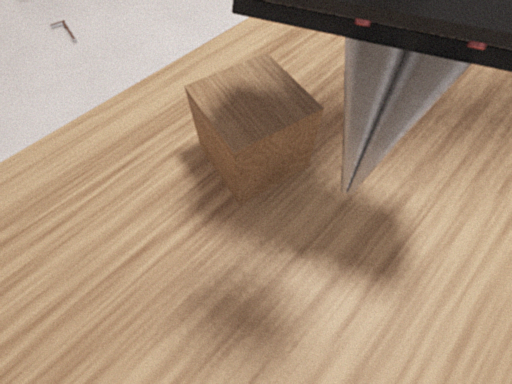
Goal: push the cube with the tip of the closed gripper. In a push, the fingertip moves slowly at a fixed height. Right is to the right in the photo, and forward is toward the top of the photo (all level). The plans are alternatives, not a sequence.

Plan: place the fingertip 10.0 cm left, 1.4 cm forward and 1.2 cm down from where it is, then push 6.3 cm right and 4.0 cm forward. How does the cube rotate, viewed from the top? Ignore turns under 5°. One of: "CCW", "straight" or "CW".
CCW

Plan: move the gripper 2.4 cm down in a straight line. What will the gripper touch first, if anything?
Nothing

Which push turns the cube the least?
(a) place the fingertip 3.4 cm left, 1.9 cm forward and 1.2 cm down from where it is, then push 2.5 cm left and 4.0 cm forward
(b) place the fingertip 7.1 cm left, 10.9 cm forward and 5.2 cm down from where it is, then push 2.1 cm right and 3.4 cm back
(b)

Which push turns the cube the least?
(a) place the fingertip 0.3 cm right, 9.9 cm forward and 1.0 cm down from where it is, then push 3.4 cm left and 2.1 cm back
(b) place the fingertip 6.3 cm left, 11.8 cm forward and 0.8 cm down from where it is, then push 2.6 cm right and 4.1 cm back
(a)

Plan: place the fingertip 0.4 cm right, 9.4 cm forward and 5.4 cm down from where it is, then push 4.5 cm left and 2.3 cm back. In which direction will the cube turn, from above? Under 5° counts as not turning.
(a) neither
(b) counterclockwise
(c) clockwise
a

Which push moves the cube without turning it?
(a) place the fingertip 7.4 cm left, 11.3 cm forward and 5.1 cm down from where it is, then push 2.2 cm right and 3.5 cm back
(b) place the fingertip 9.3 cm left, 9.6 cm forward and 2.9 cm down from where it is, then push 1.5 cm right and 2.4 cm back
(a)
